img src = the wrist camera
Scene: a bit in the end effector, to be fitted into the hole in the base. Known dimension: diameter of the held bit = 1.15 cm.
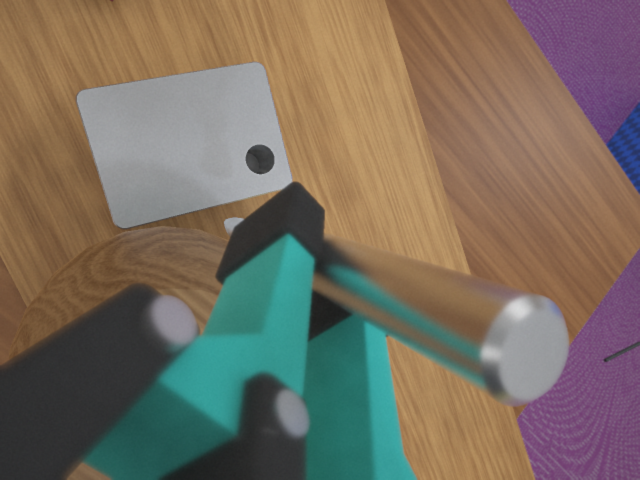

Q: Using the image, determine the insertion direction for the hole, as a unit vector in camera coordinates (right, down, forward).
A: [-0.33, -0.06, 0.94]

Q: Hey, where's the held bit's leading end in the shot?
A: [240, 225]

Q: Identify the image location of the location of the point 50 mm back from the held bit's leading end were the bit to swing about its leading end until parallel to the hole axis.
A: [277, 233]

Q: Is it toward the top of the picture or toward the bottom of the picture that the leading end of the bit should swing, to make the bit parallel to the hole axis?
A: Down

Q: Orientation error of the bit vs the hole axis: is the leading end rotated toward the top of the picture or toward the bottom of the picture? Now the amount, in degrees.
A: Up, 4 deg

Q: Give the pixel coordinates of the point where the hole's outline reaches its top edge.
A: [260, 144]

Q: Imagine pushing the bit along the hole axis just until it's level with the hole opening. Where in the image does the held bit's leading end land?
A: [228, 223]

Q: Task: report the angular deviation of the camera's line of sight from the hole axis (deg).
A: 13 deg

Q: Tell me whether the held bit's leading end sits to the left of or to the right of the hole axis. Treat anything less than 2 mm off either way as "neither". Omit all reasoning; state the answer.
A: Left

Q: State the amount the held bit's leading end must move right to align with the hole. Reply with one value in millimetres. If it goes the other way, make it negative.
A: +12.8

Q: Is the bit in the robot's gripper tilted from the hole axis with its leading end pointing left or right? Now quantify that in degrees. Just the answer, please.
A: Left, 4 deg

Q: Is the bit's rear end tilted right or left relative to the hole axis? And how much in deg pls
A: Right, 4 deg

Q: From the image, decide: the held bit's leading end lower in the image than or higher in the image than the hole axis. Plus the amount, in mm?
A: Lower, 25.1 mm

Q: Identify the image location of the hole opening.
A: [260, 159]
